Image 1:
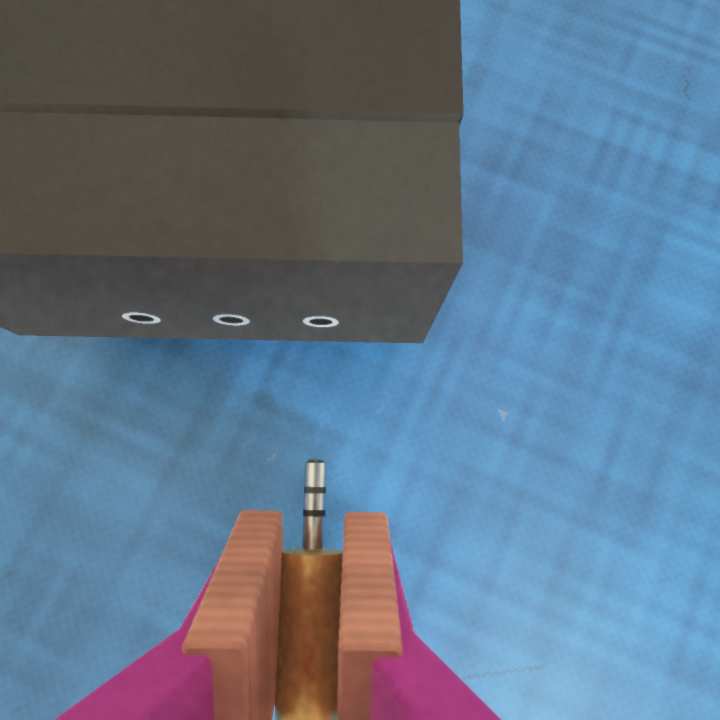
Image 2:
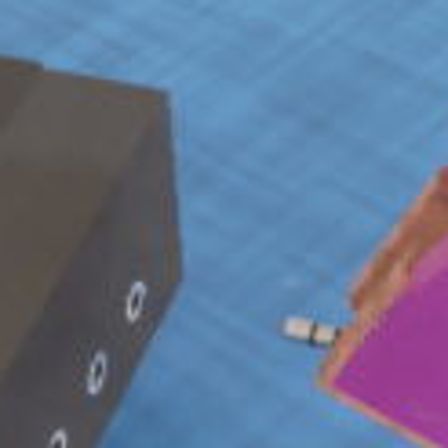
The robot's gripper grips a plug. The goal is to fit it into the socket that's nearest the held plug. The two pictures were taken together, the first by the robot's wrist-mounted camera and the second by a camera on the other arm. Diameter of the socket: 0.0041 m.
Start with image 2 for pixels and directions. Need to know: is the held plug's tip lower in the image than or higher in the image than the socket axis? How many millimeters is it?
1.1 mm higher

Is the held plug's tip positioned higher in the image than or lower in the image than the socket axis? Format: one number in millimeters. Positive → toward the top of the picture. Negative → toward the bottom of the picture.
1.1

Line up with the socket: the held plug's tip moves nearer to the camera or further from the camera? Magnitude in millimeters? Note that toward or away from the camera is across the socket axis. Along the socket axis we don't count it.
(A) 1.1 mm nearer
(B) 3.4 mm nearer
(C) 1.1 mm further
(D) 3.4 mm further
C

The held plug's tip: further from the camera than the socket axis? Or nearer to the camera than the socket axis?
Nearer

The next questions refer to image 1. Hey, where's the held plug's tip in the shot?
(316, 459)

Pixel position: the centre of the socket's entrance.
(320, 321)

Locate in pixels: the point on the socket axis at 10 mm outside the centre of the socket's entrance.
(318, 378)

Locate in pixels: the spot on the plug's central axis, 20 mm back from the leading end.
(311, 592)

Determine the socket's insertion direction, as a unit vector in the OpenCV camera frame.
[0.02, -0.97, 0.22]

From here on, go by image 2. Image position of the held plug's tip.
(284, 327)

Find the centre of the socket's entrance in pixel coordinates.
(135, 301)

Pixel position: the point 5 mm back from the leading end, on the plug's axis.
(316, 335)

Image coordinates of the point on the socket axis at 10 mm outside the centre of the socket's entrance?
(197, 315)

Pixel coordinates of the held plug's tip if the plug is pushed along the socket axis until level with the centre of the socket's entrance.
(135, 293)

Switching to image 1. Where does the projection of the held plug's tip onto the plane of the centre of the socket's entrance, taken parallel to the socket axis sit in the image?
(320, 319)
